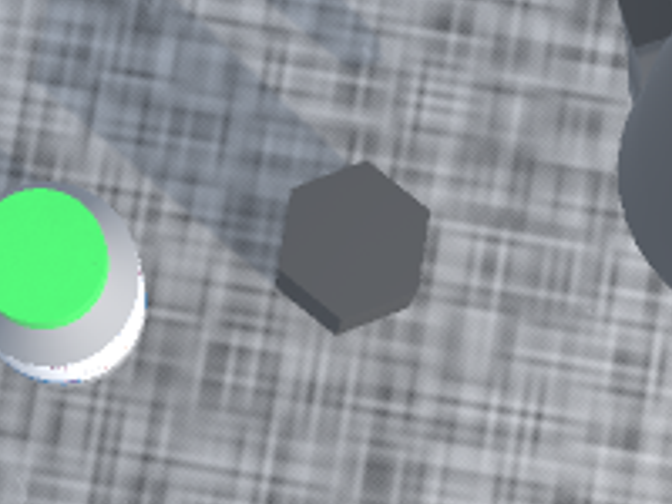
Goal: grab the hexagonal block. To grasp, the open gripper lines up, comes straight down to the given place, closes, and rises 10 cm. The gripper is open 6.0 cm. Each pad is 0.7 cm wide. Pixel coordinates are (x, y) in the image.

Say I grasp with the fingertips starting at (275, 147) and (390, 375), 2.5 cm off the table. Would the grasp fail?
No
